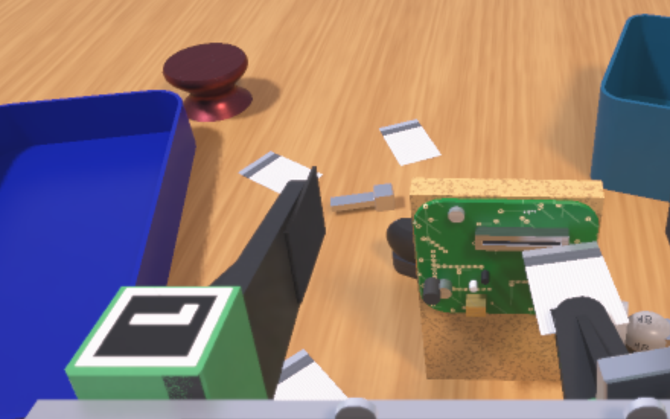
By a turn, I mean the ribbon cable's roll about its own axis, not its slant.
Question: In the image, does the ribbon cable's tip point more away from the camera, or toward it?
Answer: away

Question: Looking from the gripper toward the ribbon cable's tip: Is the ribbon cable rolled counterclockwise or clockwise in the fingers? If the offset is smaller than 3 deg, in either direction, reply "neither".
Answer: neither
